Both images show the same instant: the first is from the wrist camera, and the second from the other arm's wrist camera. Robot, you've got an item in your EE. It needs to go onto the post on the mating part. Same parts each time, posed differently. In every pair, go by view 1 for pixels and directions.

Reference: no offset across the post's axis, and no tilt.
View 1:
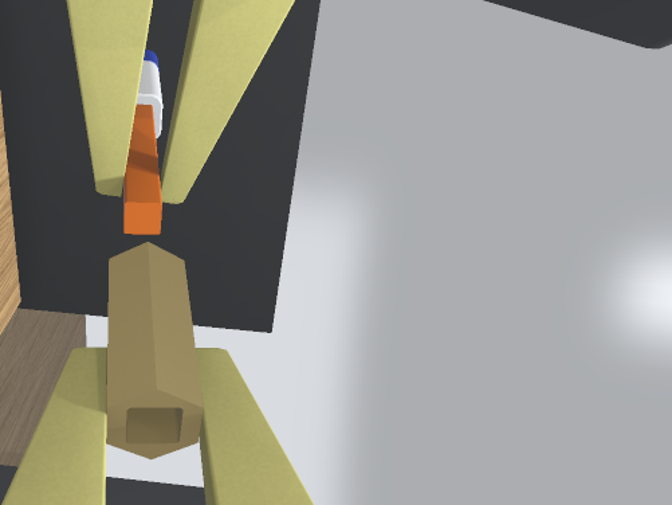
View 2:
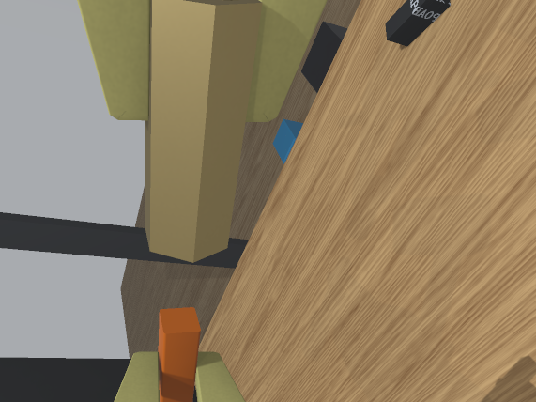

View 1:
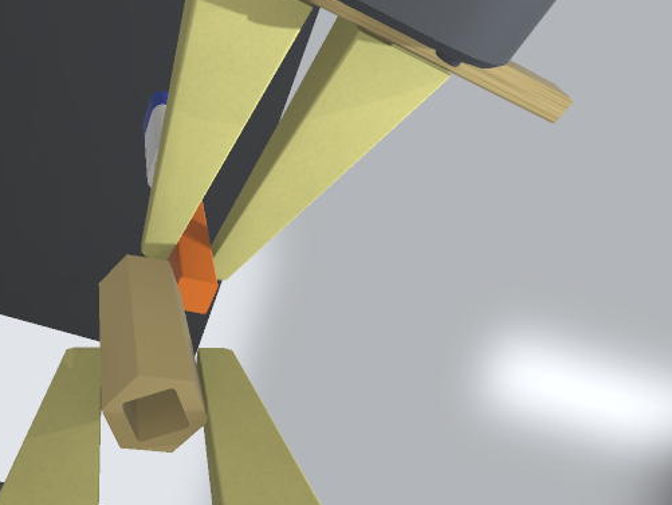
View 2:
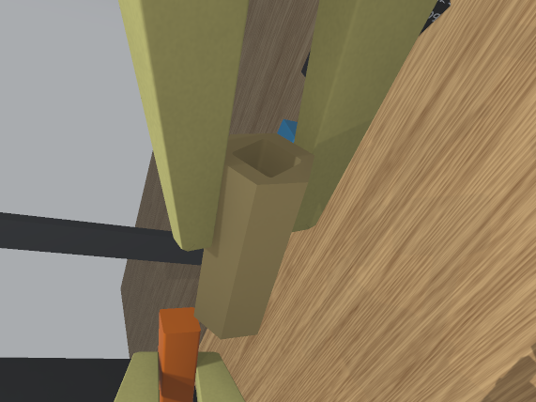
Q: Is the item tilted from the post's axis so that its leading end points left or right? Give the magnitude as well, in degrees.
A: left, 3°
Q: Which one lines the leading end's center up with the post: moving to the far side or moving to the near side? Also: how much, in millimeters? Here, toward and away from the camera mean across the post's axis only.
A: far side, 4.6 mm
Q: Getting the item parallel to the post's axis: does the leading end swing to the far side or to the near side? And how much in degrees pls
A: near side, 8°
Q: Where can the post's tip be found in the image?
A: [193, 296]

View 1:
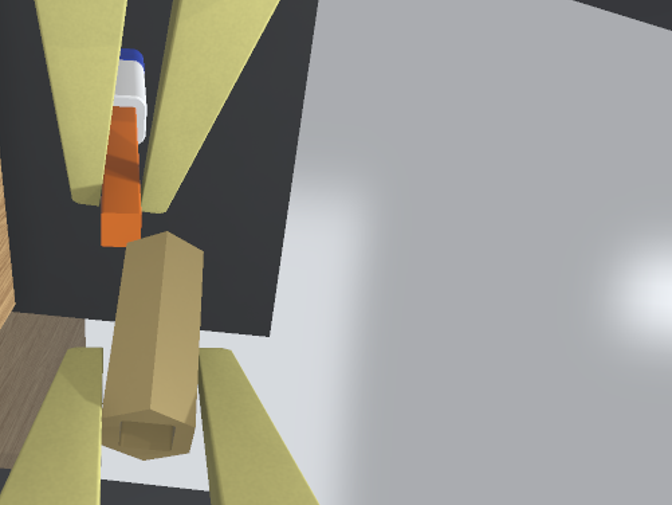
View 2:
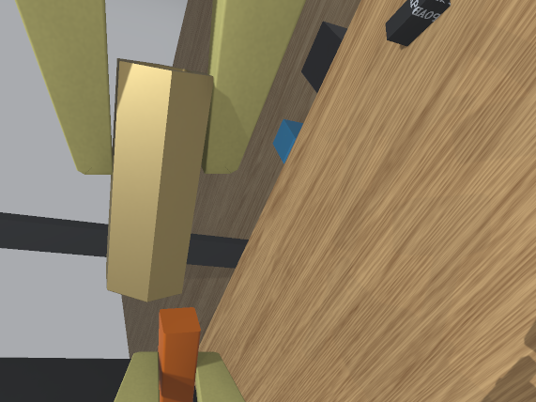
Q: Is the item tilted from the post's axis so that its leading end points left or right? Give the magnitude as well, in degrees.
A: right, 7°
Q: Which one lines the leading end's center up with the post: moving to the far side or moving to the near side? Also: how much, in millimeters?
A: near side, 0.2 mm
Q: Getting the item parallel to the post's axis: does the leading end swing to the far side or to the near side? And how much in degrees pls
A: far side, 10°
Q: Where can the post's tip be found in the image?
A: [121, 230]

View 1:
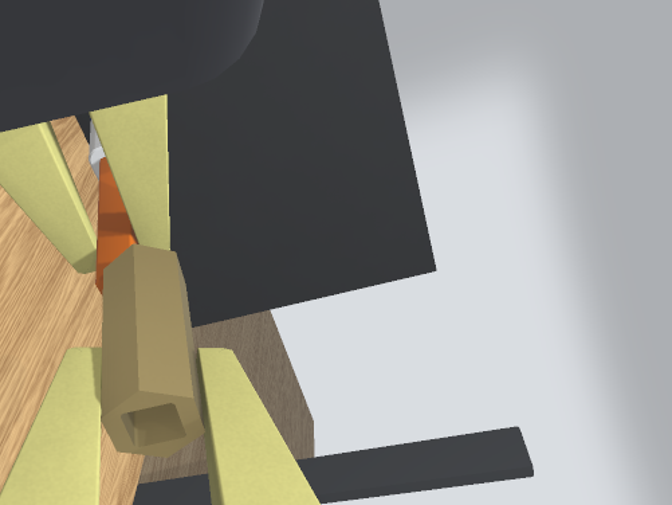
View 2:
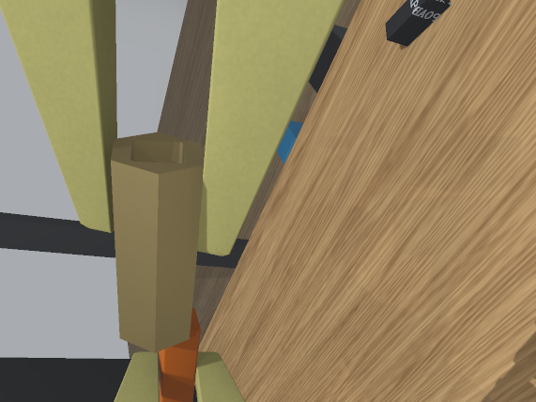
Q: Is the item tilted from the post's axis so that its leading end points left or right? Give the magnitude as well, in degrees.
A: 0°
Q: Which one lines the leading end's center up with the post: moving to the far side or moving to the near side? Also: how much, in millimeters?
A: far side, 4.1 mm
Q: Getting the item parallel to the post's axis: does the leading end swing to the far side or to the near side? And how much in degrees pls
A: 0°
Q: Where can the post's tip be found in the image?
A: [121, 291]

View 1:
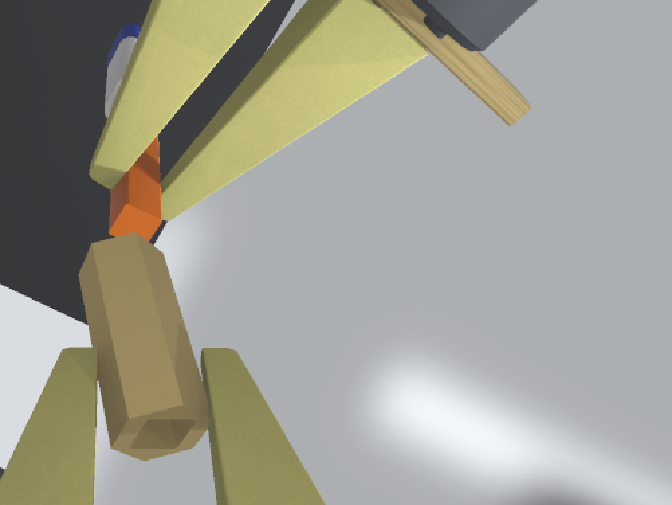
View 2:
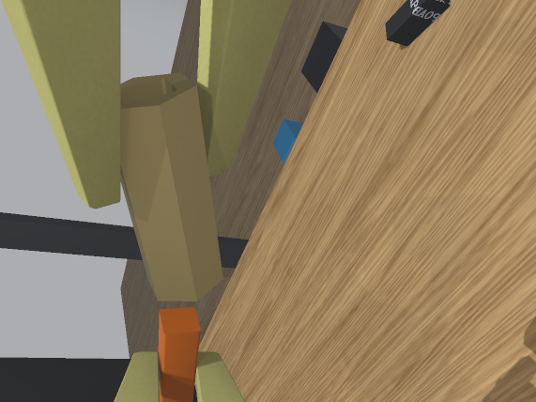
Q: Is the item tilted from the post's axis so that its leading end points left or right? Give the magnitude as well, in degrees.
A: left, 11°
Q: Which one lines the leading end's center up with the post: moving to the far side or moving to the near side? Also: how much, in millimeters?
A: near side, 2.9 mm
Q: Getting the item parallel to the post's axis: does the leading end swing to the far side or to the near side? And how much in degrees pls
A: far side, 7°
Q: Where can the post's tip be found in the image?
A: [135, 226]
